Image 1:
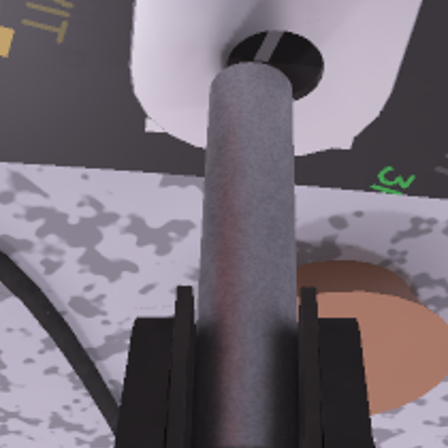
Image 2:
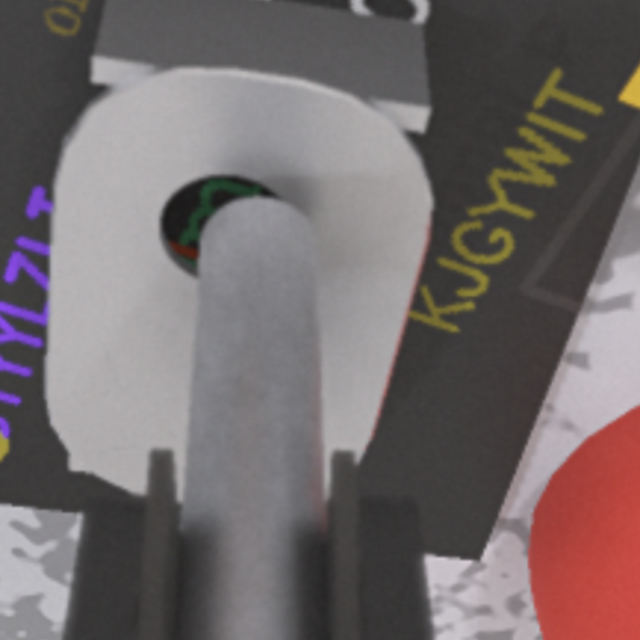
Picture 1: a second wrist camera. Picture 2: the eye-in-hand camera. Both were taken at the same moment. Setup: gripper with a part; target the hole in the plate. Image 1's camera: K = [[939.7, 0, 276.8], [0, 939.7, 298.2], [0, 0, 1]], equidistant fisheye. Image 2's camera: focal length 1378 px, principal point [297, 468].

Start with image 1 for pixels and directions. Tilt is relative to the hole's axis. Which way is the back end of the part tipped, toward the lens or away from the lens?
Away from the lens
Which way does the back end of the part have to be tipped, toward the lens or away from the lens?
Toward the lens
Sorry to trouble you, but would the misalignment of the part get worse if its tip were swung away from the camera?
No
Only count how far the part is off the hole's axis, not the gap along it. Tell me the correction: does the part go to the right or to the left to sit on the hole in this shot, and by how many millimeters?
To the right, 3.9 millimeters
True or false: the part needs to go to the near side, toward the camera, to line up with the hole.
True
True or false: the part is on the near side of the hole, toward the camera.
False
